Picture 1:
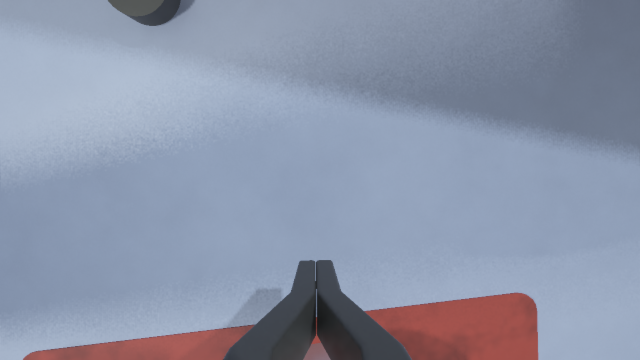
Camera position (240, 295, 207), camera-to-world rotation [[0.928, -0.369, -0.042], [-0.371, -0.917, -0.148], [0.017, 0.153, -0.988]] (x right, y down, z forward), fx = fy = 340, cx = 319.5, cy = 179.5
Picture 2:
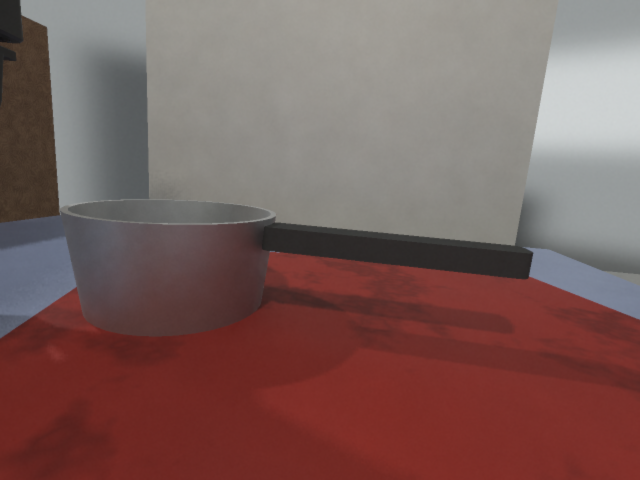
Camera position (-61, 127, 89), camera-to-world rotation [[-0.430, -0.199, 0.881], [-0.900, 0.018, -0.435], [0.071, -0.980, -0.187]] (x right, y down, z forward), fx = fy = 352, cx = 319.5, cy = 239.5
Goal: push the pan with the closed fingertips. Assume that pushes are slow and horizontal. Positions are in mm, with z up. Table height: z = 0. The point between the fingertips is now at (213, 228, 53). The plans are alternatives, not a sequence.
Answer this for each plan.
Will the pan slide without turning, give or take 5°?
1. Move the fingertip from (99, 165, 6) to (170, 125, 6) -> No.
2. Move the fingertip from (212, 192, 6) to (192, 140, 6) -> Yes.
